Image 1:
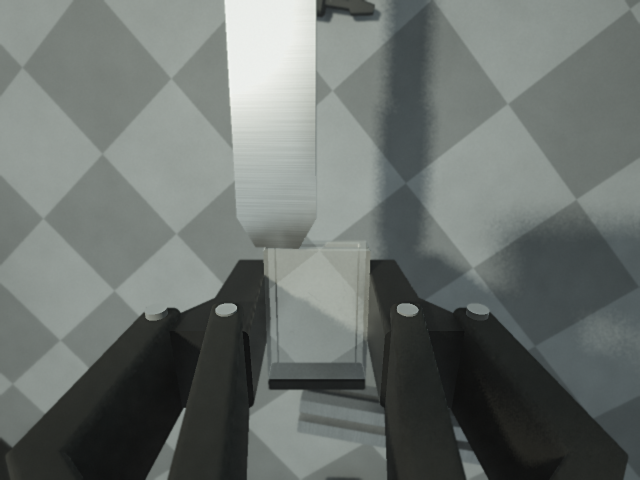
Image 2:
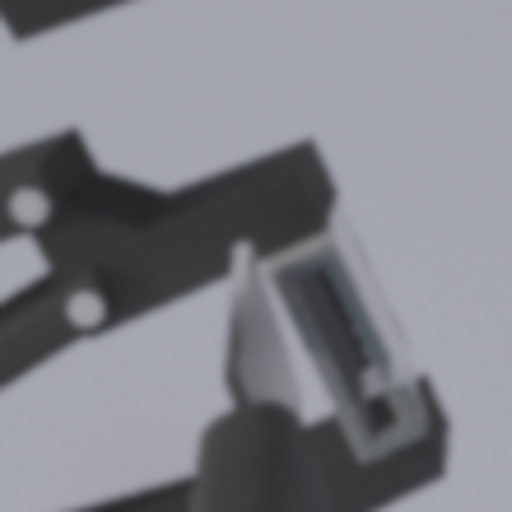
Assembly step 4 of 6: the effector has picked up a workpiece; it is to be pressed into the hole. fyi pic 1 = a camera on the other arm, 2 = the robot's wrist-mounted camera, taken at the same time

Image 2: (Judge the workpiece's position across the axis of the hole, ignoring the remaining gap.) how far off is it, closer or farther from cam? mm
closer, 7.2 mm

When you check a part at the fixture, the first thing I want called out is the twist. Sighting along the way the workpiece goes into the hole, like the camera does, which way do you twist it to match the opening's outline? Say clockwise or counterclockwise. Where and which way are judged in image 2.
counterclockwise

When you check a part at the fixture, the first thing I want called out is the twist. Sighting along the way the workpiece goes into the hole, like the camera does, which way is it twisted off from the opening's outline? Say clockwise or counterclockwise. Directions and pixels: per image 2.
clockwise

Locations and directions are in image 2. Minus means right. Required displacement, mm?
-9.7 mm

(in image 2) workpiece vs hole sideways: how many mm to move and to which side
9.7 mm, right
